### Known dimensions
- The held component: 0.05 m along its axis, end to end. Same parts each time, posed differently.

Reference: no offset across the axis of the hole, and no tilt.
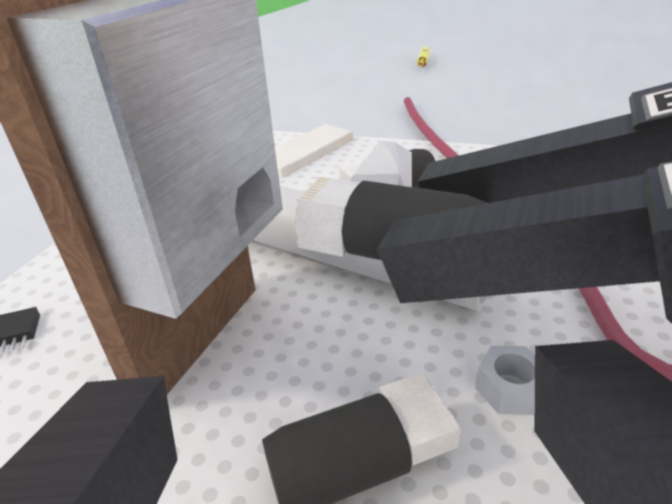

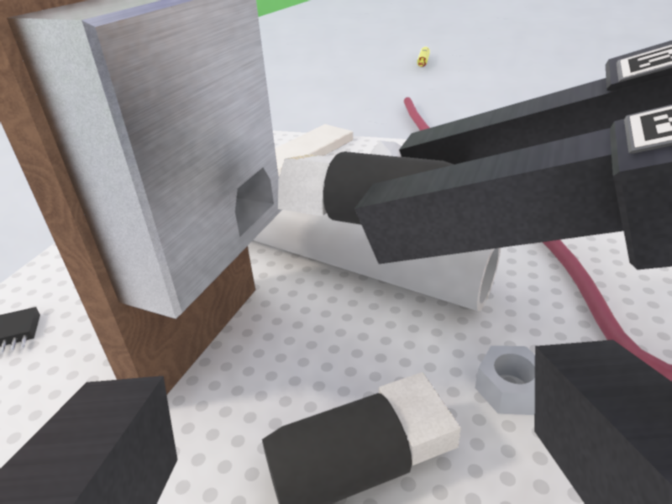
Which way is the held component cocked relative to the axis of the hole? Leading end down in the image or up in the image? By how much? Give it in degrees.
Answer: 1° down

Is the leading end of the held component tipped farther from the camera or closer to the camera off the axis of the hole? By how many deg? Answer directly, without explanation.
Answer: 2° farther

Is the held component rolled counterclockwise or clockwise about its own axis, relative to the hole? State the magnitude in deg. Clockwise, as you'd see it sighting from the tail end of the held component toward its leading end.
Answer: 19° clockwise

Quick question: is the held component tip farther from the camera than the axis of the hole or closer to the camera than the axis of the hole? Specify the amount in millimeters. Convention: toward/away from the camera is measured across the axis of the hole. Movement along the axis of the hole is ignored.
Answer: 1 mm farther
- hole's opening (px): [254, 199]
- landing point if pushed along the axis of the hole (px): [260, 174]
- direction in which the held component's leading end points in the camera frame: [-0.91, -0.17, 0.38]
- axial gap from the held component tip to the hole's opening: 12 mm

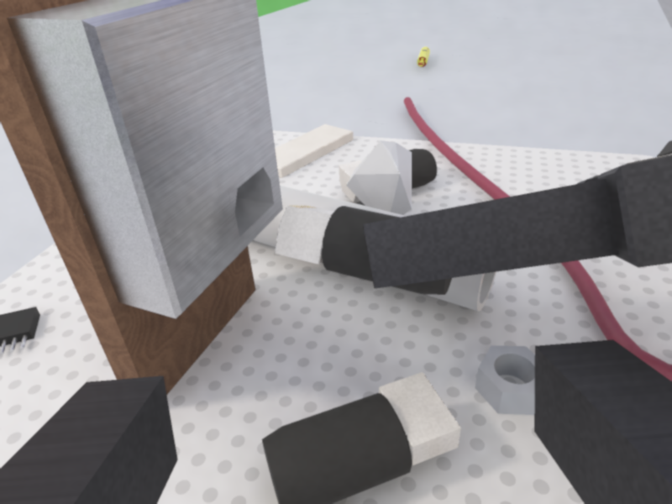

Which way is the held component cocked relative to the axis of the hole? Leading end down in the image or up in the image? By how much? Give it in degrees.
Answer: 2° up

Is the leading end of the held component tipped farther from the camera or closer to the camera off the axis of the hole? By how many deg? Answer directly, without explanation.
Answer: 1° closer

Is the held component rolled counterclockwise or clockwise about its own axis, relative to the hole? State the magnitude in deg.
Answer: 29° clockwise

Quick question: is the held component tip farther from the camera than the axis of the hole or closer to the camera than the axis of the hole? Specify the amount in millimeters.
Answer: 5 mm farther
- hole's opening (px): [254, 199]
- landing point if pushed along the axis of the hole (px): [258, 221]
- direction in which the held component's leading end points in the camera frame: [-0.92, -0.22, 0.32]
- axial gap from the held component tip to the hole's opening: 12 mm

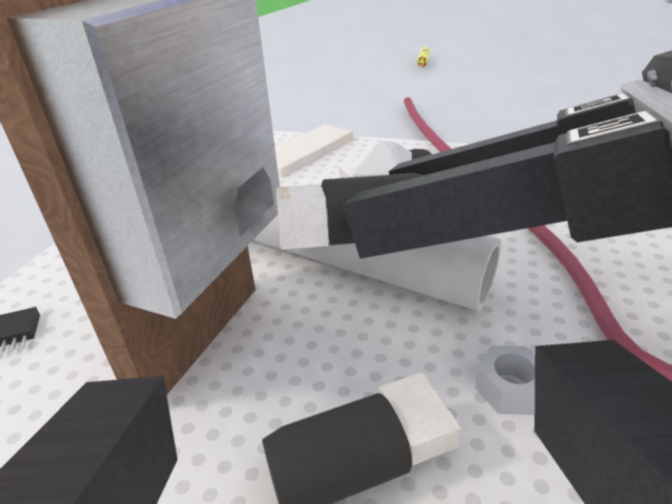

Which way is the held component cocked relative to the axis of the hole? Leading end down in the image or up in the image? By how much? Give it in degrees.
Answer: 14° down

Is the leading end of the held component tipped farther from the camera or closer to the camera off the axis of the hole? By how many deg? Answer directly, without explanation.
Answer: 27° closer

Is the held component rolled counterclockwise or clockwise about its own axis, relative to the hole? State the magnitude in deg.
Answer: 12° clockwise

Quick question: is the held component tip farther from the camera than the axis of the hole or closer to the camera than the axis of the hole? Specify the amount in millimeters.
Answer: 2 mm farther
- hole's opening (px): [254, 199]
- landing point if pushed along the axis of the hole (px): [255, 211]
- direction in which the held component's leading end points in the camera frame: [-0.99, 0.08, -0.10]
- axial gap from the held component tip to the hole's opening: 8 mm

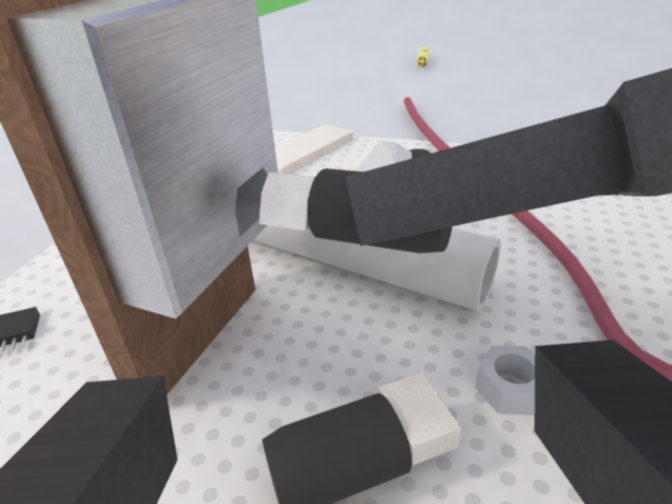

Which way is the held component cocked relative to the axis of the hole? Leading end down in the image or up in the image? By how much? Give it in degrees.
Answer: 2° down

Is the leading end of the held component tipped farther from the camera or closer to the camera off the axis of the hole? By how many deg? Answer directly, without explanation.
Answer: 1° farther

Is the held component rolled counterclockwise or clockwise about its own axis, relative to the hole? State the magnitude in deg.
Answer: 27° clockwise

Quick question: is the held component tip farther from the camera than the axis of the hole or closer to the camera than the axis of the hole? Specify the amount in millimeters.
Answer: 4 mm closer
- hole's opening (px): [254, 199]
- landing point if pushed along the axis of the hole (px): [247, 192]
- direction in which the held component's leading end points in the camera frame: [-0.92, -0.15, 0.36]
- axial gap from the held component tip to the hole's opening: 11 mm
